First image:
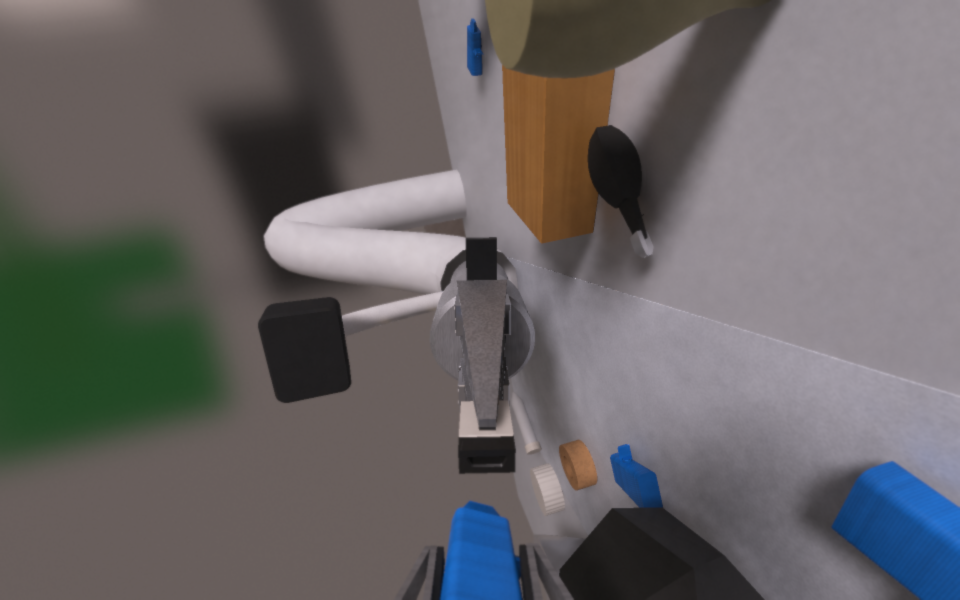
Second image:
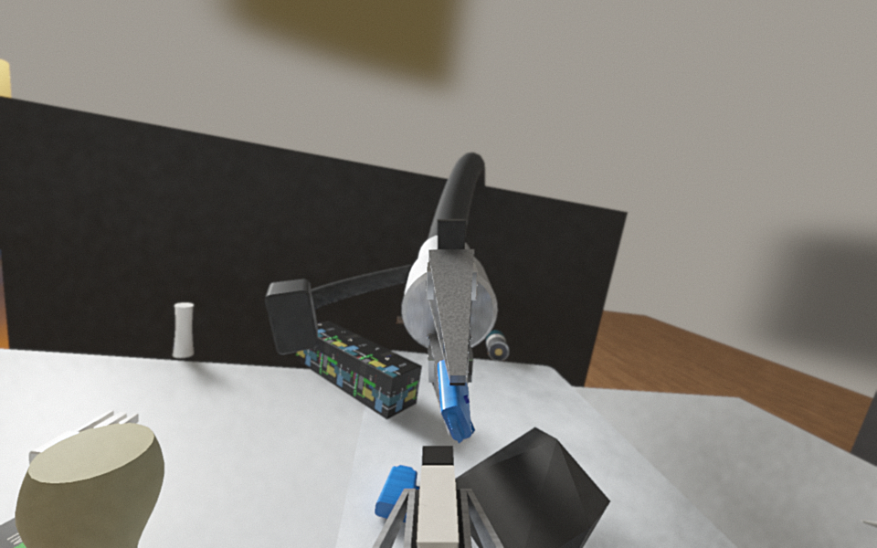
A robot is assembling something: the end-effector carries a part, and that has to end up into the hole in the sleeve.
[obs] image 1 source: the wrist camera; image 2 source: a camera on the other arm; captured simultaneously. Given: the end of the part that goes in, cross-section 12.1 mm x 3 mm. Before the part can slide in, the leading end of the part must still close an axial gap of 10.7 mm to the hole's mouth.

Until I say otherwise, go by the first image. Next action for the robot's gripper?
Roll the part 21 degrees counterclockwise, as seen from its rear end. Shift the part 2.6 mm right and 7.0 mm toward the camera. Then guide it straight in.
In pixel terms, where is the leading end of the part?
(480, 505)
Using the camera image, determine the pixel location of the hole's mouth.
(487, 461)
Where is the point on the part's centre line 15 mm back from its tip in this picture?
(481, 554)
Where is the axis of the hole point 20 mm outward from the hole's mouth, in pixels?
(489, 515)
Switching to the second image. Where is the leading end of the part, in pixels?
(457, 435)
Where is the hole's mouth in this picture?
(437, 467)
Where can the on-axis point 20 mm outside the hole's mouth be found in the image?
(437, 420)
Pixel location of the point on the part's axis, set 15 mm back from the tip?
(455, 405)
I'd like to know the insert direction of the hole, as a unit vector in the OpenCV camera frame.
[0.00, 0.36, -0.93]
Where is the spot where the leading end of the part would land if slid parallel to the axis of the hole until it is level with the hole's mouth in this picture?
(459, 461)
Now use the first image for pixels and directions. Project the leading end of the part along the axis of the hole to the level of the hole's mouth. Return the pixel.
(479, 478)
